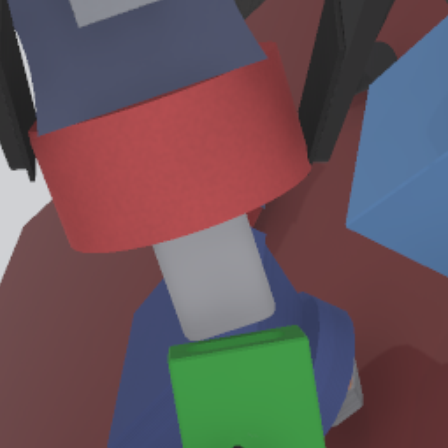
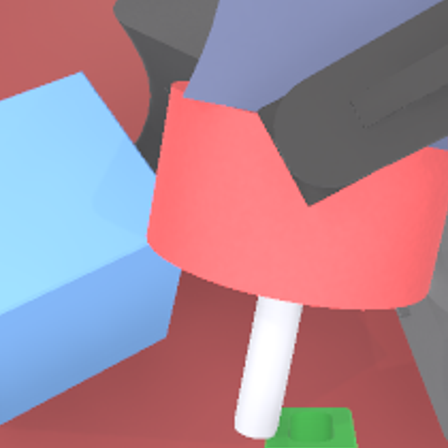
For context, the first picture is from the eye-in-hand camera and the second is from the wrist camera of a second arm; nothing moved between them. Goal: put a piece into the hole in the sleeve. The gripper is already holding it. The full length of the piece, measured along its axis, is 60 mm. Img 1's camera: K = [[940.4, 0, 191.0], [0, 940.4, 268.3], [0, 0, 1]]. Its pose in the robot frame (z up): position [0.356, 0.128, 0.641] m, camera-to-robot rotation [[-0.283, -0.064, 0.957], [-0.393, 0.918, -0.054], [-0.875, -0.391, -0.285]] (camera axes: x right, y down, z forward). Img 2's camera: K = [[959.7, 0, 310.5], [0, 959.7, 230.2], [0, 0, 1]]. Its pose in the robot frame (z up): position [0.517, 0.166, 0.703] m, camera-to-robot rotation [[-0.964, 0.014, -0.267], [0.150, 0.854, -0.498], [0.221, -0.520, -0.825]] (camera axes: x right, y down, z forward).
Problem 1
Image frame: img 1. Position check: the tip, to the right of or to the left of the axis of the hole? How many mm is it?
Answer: 0.2 mm left
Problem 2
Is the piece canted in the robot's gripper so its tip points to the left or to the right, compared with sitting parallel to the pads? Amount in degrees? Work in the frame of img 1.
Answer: 17 deg right
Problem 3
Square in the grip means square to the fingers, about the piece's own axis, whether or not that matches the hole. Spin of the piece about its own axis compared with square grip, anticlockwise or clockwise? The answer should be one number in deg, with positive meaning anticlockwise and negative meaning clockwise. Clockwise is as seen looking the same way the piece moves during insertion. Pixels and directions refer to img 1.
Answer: 1
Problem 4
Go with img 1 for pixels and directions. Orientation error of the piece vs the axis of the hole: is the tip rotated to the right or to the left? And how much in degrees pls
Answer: 9 deg right
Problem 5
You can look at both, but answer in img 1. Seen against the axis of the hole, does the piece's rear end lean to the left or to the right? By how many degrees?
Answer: 9 deg left
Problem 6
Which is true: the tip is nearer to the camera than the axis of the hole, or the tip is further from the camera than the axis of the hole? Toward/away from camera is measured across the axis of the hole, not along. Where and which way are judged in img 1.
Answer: Further
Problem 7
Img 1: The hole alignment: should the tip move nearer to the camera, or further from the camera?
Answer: Nearer
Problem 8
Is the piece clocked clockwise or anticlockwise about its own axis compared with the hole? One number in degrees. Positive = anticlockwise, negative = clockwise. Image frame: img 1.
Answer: 0
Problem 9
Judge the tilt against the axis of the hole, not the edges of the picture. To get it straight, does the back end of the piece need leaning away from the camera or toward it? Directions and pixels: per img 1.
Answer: Away from the camera
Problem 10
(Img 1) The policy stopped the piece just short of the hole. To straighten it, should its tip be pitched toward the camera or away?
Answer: Its tip should be pitched toward the camera.
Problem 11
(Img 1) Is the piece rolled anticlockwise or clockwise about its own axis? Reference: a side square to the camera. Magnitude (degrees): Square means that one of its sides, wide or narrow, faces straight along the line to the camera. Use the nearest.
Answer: 1 deg clockwise
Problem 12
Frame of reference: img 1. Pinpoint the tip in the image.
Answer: [231, 324]
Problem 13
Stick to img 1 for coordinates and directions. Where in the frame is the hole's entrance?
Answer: [235, 341]
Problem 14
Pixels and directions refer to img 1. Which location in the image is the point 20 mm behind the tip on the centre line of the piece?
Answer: [190, 203]
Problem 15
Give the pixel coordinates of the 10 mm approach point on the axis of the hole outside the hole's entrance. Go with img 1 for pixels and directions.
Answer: [224, 274]
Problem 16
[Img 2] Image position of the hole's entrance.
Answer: [311, 426]
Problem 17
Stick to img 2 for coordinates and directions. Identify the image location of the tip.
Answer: [257, 414]
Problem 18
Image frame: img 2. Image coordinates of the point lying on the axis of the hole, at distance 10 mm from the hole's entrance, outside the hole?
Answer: [311, 345]
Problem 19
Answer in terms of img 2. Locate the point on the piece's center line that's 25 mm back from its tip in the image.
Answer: [296, 219]
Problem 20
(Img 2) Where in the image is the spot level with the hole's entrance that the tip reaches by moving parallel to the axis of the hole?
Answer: [257, 426]
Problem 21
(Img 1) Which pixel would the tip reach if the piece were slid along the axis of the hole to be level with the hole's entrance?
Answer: [232, 333]
